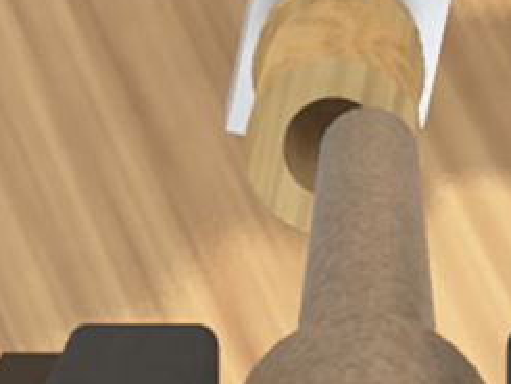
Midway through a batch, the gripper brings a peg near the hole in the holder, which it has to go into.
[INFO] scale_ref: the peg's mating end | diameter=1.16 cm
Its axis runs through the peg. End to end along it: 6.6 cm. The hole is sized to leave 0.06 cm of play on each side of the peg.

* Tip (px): [369, 156]
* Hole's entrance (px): [333, 147]
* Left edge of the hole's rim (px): [282, 146]
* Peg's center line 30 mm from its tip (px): [366, 320]
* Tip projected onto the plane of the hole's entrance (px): [368, 129]

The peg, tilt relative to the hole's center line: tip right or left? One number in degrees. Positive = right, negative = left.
1

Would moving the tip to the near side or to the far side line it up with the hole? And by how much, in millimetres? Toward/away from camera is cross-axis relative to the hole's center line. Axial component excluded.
Far side, 2.3 mm

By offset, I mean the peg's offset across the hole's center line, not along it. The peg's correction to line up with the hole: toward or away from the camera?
Away
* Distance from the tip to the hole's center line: 4.9 mm
